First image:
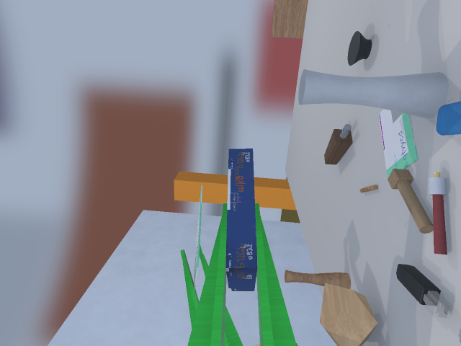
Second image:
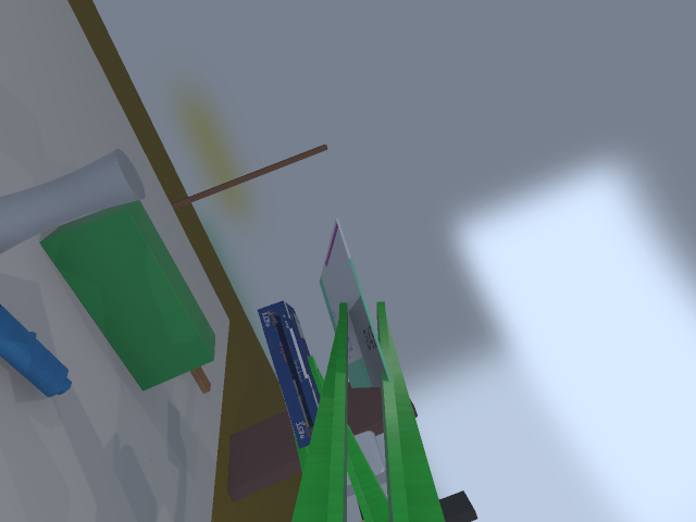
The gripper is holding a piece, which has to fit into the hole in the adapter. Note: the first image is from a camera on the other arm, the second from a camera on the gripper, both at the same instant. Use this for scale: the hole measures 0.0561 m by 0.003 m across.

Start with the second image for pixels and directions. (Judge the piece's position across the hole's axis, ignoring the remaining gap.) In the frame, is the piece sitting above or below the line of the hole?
Above

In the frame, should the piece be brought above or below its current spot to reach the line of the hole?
Below

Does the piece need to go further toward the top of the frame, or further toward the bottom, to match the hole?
Further toward the bottom

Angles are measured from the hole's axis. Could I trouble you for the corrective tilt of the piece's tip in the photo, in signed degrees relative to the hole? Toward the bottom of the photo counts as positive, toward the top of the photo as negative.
-3°

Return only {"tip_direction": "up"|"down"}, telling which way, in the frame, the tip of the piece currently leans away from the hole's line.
{"tip_direction": "down"}

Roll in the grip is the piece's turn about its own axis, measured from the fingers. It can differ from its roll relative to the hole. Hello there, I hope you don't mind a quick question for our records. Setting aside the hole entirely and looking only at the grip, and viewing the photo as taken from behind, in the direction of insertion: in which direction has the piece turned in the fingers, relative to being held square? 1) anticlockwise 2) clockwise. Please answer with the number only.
1

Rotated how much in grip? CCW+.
+17°

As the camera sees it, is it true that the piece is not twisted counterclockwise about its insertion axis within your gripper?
No

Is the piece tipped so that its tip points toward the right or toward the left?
Its tip points toward the left.

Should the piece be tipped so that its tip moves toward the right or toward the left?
Its tip should move toward the right.

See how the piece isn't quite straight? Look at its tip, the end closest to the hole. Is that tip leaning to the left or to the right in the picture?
Left

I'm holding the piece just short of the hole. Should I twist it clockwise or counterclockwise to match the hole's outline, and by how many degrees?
Counterclockwise, 2 degrees.

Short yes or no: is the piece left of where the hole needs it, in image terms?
No
